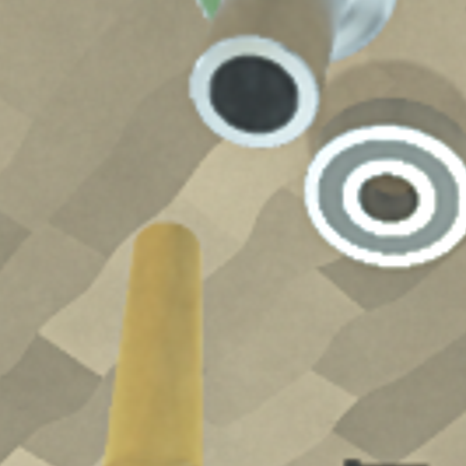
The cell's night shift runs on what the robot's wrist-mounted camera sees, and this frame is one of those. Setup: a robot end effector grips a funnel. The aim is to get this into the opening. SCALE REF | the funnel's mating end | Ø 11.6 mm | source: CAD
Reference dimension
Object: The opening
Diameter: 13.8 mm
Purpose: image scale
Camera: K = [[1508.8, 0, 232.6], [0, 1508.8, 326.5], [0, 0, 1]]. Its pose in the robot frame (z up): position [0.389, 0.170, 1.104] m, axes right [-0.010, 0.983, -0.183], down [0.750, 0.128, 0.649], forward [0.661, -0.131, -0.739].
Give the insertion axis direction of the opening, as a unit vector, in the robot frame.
[0.00, 0.00, -1.00]
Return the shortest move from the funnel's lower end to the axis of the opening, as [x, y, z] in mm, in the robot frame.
[-7.9, 7.0, 0.0]
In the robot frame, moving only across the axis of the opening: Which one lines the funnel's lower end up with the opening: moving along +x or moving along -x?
-x
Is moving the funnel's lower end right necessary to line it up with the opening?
Yes
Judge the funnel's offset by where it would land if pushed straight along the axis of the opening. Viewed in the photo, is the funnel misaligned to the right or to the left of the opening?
Left
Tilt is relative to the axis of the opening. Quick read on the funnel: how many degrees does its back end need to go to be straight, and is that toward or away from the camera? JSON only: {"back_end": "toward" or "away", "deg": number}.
{"back_end": "away", "deg": 7}
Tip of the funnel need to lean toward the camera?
Yes
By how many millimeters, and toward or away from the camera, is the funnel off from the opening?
9.5 mm away from the camera.
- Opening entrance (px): (253, 95)
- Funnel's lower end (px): (166, 249)
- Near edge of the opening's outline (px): (266, 57)
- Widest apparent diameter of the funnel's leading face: 67 px
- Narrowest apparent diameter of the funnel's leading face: 55 px
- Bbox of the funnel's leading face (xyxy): [133, 221, 200, 277]
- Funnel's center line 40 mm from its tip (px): (154, 445)
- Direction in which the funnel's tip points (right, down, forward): [0.00, -0.61, 0.79]
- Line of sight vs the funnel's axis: 35°
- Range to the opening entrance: 22.5 cm
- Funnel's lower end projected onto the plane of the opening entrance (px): (207, 135)
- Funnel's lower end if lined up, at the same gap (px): (216, 209)
